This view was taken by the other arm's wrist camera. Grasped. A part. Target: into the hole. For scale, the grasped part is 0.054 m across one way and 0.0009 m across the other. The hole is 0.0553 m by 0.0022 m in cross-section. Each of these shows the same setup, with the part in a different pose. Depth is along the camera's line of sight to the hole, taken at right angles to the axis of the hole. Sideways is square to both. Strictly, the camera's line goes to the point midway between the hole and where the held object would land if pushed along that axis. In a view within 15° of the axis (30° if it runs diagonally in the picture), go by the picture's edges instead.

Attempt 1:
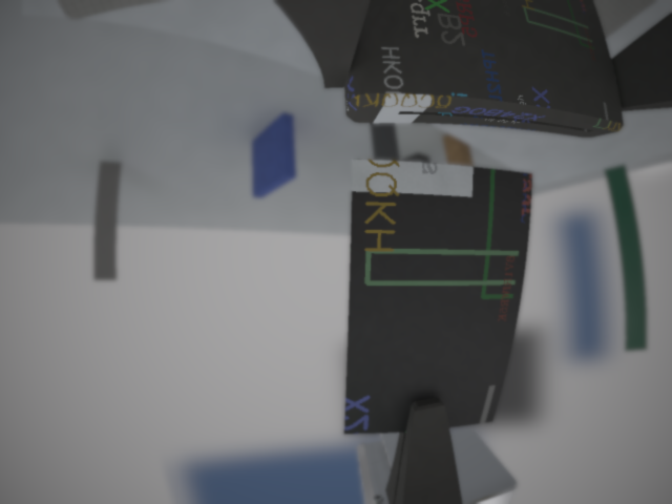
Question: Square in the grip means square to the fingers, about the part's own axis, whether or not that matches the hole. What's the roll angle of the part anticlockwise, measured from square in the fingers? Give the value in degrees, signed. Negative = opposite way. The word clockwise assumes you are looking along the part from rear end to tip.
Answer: 1
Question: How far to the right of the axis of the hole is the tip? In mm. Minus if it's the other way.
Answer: -17
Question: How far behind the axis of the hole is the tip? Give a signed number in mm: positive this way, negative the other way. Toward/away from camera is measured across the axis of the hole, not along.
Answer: 12
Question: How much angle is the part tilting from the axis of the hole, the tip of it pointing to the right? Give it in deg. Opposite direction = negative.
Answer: 5
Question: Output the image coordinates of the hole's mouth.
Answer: (511, 119)
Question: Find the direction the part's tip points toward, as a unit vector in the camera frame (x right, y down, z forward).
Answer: [0.02, -0.98, -0.18]

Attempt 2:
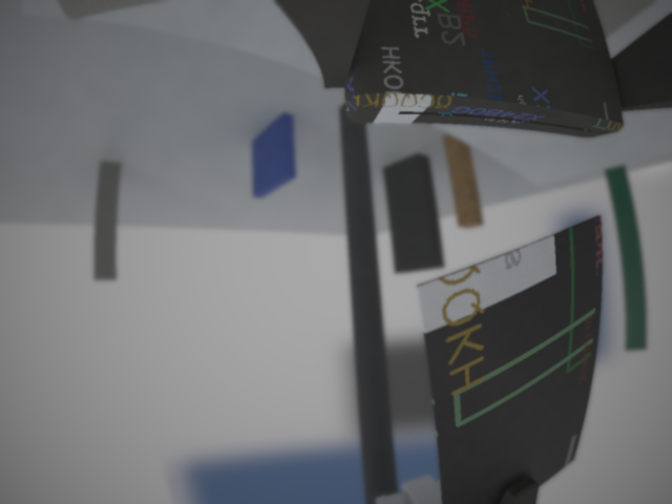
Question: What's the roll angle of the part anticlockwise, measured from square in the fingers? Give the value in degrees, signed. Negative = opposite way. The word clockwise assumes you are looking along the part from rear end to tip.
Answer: 0
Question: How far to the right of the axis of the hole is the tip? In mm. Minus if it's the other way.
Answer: 3
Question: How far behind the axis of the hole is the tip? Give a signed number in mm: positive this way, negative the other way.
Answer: -12
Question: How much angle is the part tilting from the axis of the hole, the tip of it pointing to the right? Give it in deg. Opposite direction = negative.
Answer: -6
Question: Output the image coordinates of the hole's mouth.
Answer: (511, 119)
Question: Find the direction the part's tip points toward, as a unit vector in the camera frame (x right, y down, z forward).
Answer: [-0.23, -0.95, -0.20]

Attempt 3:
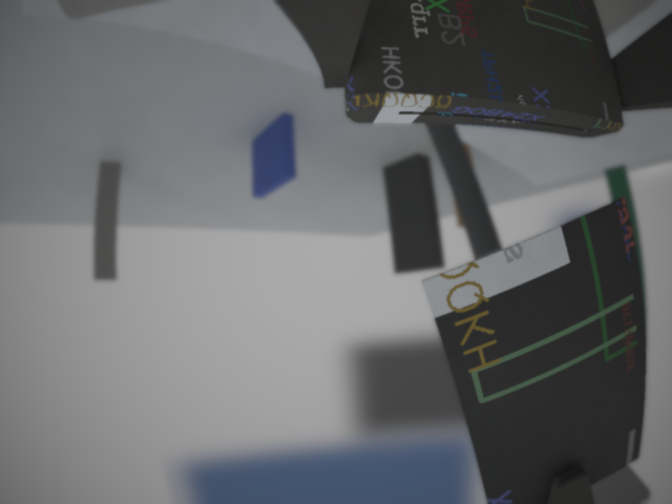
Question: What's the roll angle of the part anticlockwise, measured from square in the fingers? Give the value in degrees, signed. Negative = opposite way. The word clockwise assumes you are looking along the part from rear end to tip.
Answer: 0
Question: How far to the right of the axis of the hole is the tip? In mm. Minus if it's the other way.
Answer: 4
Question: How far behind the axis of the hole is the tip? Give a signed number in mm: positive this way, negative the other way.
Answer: -6
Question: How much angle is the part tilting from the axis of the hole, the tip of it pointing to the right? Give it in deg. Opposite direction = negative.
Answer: -17
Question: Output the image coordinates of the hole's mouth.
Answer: (511, 119)
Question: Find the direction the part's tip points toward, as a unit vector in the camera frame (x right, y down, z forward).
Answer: [-0.37, -0.93, -0.05]

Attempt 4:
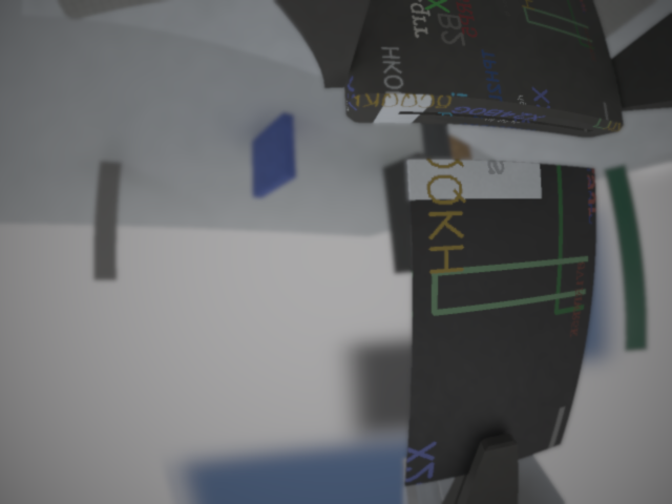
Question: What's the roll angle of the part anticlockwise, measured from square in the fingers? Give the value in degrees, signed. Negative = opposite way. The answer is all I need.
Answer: -7
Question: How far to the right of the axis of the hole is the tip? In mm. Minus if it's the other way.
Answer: 0
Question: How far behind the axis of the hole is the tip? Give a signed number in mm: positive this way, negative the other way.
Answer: 0
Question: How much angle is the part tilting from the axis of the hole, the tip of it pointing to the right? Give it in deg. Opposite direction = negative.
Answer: 0
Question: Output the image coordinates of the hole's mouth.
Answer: (511, 119)
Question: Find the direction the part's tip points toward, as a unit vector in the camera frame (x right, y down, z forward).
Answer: [-0.05, -0.99, -0.12]

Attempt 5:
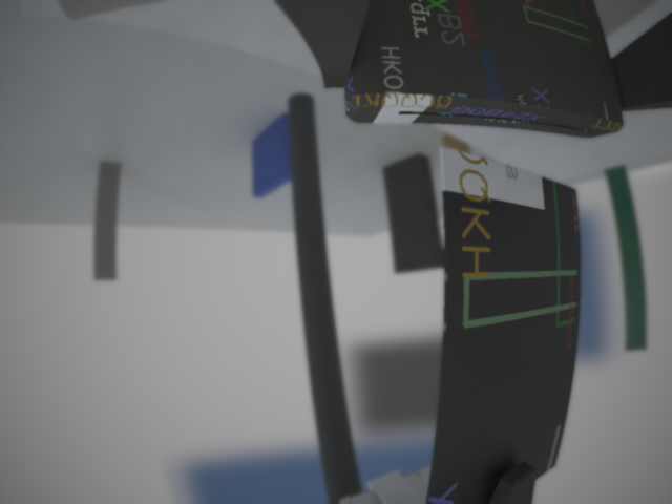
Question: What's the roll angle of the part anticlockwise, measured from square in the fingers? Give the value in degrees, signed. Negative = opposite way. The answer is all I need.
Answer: 0
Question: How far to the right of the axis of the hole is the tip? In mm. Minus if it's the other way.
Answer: 2
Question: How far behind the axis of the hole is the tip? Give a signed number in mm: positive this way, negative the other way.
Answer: 2
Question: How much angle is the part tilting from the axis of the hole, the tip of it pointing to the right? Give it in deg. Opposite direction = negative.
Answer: -2
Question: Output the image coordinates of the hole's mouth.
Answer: (511, 119)
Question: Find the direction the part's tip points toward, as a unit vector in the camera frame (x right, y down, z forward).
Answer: [0.01, -1.00, 0.05]

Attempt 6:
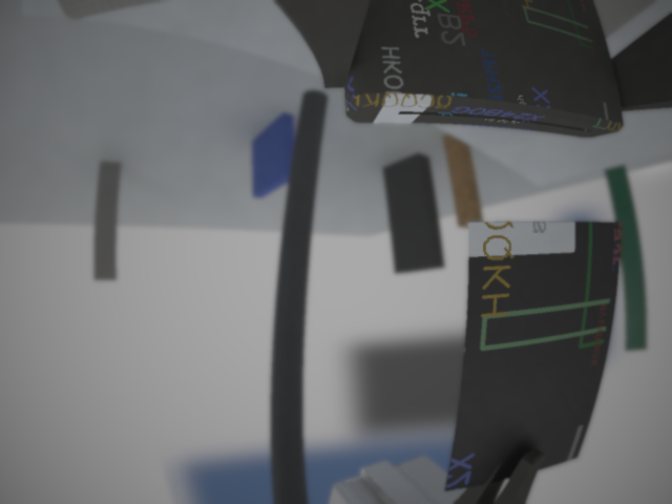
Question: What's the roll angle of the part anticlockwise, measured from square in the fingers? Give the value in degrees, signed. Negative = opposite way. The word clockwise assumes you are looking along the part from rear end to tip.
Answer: 30
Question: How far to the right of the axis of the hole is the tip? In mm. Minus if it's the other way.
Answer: 10
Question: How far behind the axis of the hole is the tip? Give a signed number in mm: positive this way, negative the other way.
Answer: 16
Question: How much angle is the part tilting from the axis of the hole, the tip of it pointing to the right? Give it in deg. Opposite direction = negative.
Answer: 0
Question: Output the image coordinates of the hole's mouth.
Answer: (511, 119)
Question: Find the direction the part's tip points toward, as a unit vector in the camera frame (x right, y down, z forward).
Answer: [-0.04, -0.99, -0.10]
